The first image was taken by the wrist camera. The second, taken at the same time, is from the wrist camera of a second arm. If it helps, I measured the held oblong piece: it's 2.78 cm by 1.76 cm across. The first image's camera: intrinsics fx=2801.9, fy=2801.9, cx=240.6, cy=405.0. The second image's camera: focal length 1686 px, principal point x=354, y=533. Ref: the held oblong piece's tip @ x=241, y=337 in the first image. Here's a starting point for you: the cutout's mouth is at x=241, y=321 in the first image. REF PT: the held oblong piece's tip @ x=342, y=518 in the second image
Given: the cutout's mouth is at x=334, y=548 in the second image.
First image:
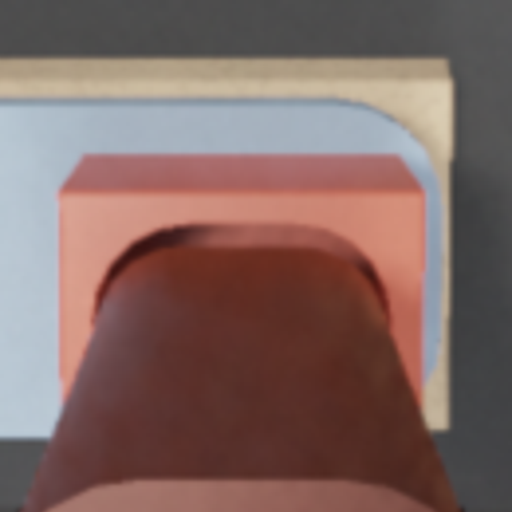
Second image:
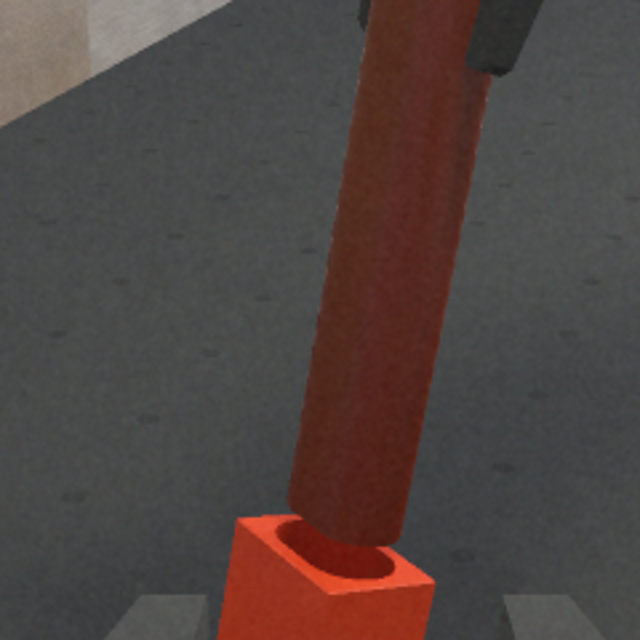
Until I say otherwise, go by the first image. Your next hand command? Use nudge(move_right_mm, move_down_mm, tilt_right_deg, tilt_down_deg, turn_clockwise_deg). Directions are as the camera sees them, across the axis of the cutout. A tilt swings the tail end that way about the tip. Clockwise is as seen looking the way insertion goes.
nudge(0.0, -0.6, 0, 0, 0)
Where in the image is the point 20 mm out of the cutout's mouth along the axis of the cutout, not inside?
x=241, y=352
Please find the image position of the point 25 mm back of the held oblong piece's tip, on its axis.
x=241, y=377
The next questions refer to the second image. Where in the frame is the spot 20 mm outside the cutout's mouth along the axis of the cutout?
x=352, y=457
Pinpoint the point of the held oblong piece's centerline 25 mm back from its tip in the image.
x=364, y=401
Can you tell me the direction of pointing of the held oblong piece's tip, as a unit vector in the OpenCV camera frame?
[-0.17, 0.91, 0.38]
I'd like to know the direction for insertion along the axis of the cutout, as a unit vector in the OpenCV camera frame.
[-0.18, 0.91, 0.37]
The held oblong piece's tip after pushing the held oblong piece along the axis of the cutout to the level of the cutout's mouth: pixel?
x=337, y=548
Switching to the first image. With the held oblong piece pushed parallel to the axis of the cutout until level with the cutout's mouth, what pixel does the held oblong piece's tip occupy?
x=241, y=327
